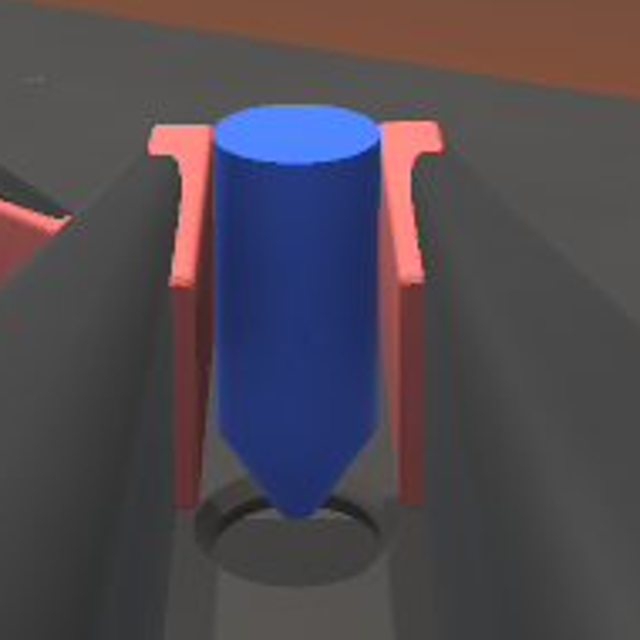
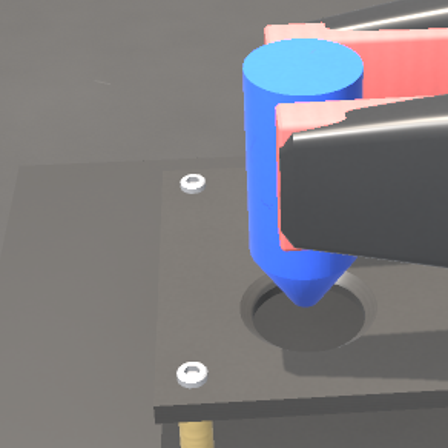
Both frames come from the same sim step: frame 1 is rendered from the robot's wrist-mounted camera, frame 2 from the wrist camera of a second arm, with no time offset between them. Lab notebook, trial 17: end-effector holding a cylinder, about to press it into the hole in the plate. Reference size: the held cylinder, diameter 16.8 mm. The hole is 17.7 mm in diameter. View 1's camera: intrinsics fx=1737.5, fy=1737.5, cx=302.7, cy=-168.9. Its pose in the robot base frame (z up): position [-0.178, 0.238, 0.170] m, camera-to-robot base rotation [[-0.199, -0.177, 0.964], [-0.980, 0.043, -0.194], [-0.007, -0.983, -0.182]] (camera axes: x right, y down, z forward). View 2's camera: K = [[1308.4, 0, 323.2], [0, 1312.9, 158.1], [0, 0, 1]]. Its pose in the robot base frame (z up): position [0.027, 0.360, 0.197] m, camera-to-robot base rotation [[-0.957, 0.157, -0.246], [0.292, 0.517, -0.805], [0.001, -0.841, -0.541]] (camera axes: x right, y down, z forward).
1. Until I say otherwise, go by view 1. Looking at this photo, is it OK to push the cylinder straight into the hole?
Yes. It's lined up and straight, so guide it straight in.
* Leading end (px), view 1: (297,507)
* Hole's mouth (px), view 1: (296,524)
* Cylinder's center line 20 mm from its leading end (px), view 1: (296,327)
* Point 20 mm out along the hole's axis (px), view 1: (295,344)
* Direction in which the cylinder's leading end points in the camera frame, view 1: [0.00, 0.98, 0.18]
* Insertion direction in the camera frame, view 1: [0.01, 0.98, 0.18]
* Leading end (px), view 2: (305,298)
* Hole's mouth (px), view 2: (308,306)
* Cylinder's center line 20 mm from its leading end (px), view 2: (304,191)
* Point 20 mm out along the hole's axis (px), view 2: (307,200)
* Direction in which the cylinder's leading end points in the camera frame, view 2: [0.00, 0.84, 0.54]
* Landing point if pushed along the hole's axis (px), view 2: (305,306)
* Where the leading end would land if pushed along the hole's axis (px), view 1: (297,521)
